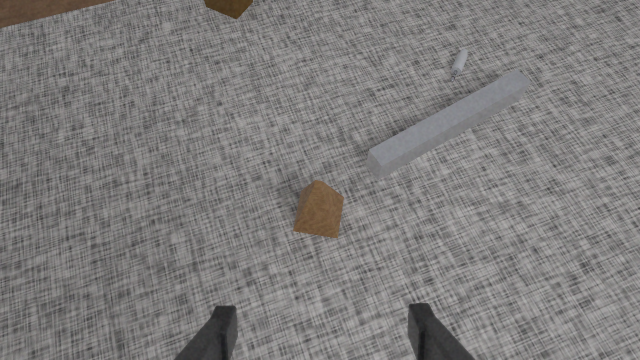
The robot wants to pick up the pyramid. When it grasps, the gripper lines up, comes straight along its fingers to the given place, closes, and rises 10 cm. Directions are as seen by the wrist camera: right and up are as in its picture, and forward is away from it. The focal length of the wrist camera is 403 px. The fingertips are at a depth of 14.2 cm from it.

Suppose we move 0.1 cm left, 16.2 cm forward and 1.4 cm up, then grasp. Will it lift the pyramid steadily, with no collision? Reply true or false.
false

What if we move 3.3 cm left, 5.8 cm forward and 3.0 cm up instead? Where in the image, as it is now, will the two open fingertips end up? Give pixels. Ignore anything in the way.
[194, 218] and [315, 217]

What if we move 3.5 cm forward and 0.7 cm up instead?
[253, 277] and [390, 275]

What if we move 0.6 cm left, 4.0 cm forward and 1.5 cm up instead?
[241, 257] and [374, 256]
